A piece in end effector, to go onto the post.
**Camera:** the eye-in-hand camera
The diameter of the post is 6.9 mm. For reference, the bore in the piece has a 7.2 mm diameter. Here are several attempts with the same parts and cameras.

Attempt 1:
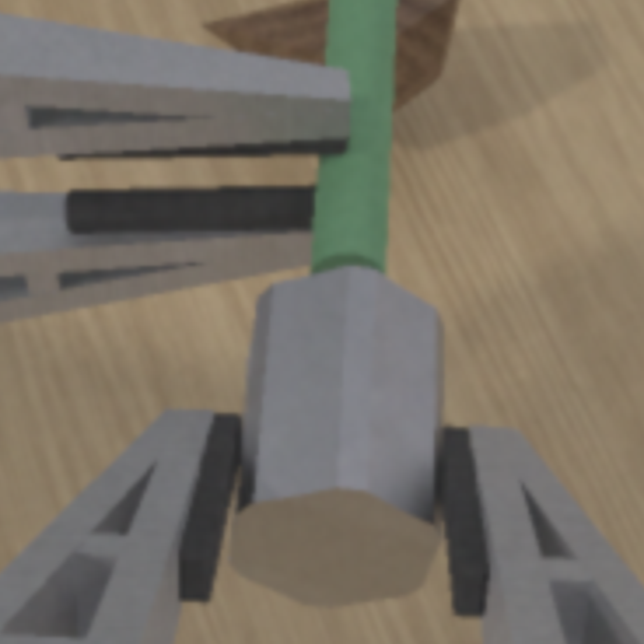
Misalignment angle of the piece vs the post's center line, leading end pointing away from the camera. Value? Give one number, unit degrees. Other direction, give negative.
0.0
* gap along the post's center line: 6.4 mm

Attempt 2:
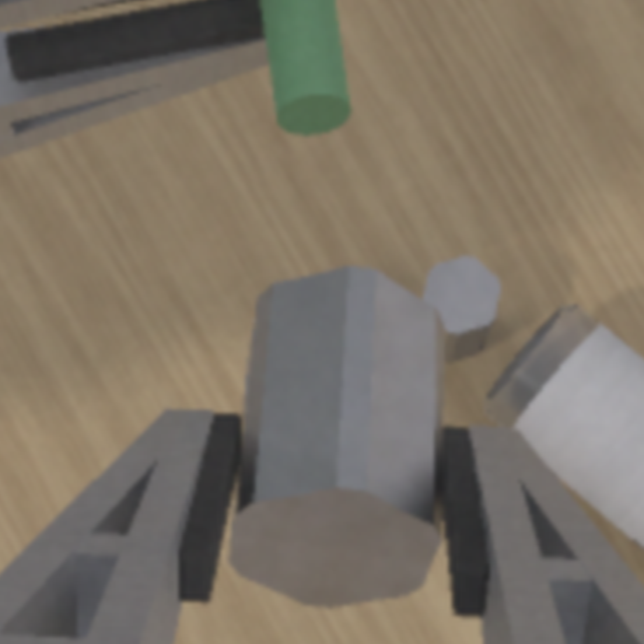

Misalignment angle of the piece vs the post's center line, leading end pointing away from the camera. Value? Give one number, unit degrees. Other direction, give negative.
20.1
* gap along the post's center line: 21.8 mm

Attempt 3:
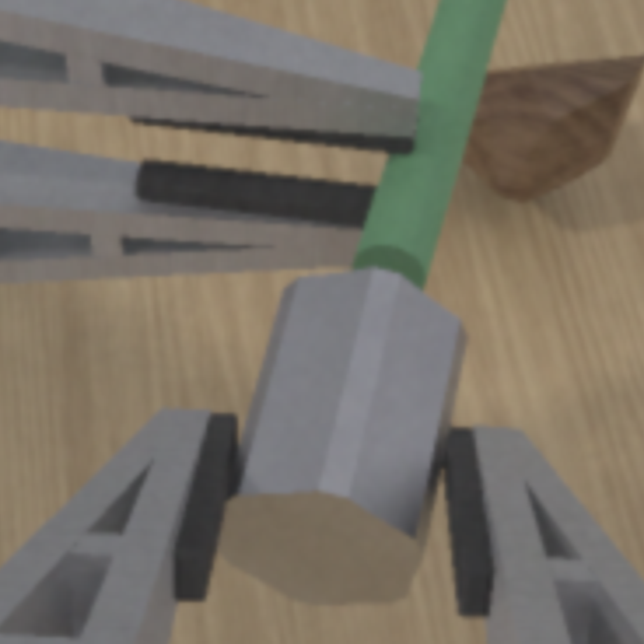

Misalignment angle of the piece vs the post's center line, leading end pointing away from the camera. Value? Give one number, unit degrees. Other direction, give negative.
-4.4
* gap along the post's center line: 7.6 mm

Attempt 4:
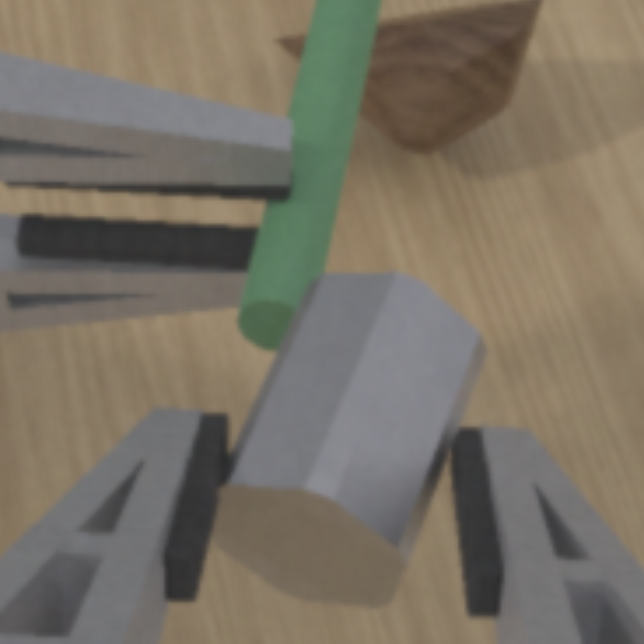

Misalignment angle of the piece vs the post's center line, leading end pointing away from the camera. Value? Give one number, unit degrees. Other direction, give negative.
-3.8
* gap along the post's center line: 2.9 mm

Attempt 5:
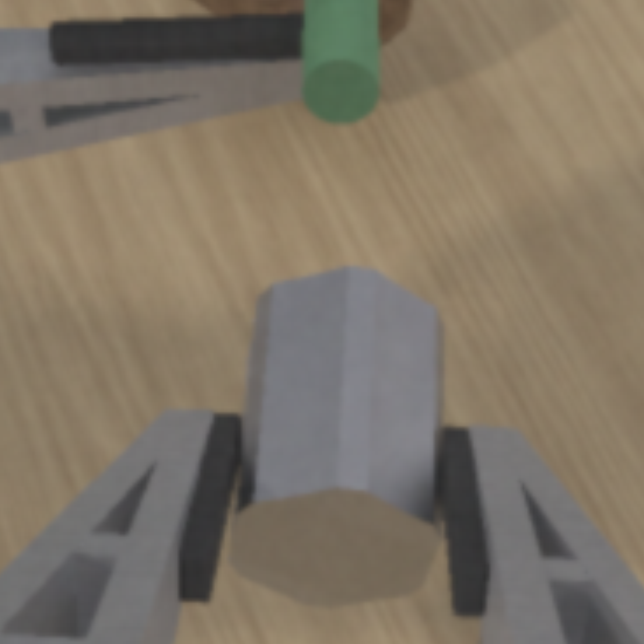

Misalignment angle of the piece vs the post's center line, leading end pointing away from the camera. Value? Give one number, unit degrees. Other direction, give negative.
-0.8
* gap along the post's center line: 19.5 mm

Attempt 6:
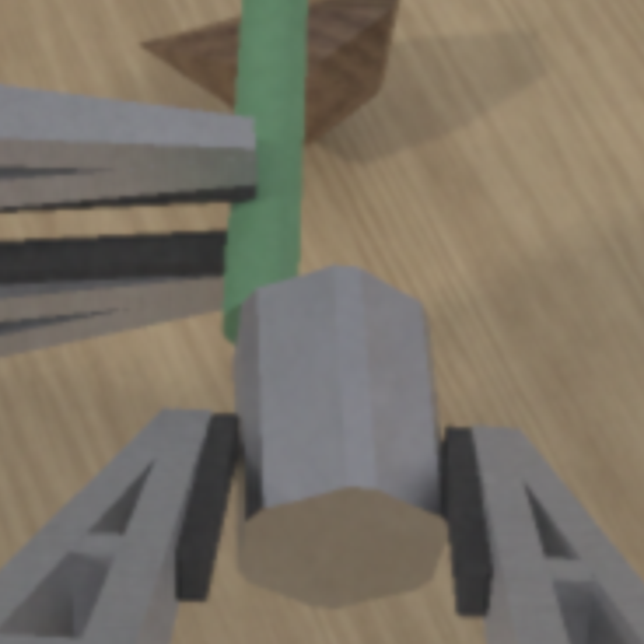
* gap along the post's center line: 2.8 mm

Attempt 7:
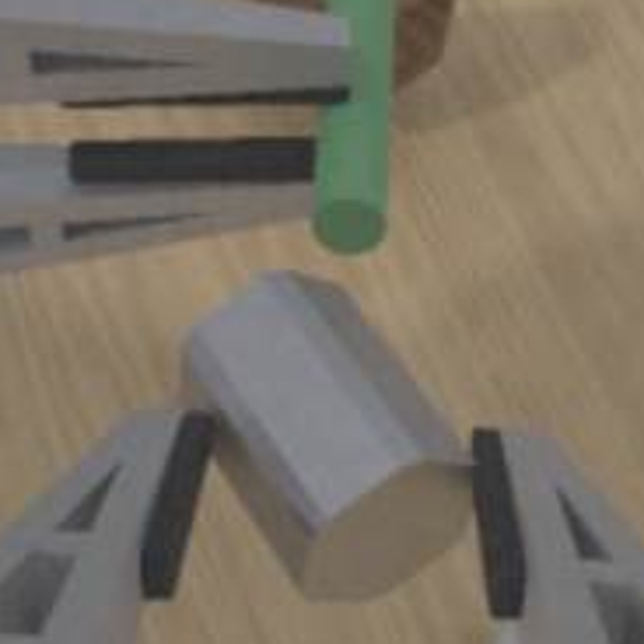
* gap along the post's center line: 13.2 mm

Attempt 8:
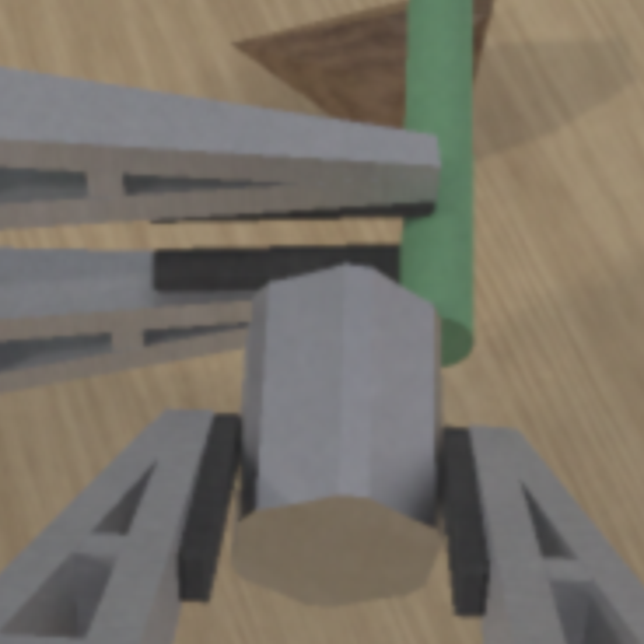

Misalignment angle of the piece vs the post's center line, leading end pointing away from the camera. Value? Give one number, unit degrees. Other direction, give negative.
-2.2
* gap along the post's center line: 3.0 mm
